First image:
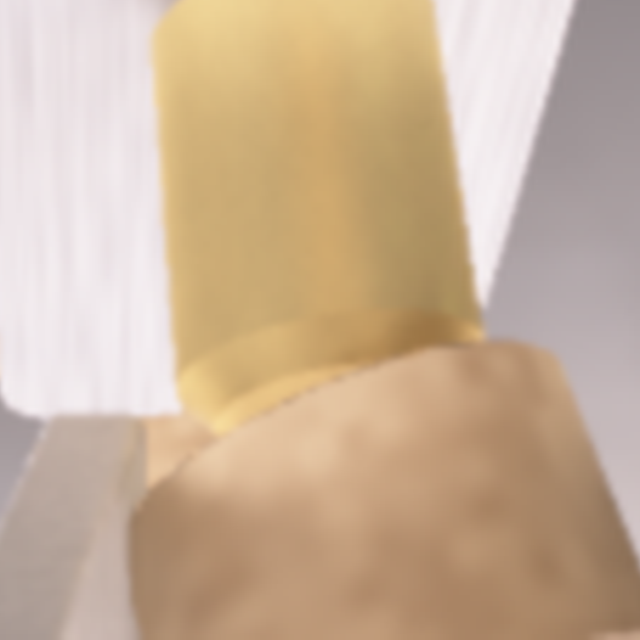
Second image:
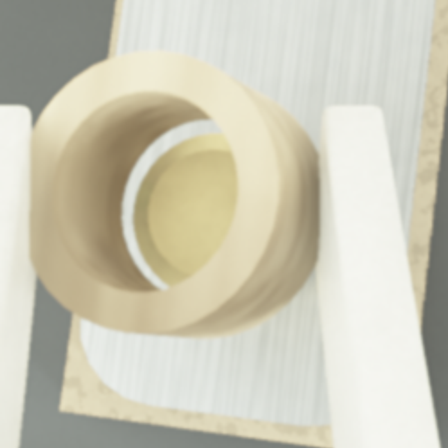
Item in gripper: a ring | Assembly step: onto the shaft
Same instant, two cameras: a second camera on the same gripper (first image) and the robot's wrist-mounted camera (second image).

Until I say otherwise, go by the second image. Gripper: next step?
Tilt the ring's rear end 12° to the right, pivoting on its leading end. Then push it straight on.
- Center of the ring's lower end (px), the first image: (344, 459)
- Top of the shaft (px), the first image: (336, 408)
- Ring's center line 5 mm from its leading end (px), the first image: (376, 553)
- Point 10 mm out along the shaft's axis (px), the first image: (358, 607)
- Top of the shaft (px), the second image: (212, 213)
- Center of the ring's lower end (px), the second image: (206, 210)
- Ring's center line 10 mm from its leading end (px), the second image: (166, 198)
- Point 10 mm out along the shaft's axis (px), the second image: (195, 199)
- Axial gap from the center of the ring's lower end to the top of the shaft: 2.7 mm
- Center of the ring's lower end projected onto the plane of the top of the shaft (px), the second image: (210, 213)
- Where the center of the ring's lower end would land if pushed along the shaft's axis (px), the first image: (339, 407)
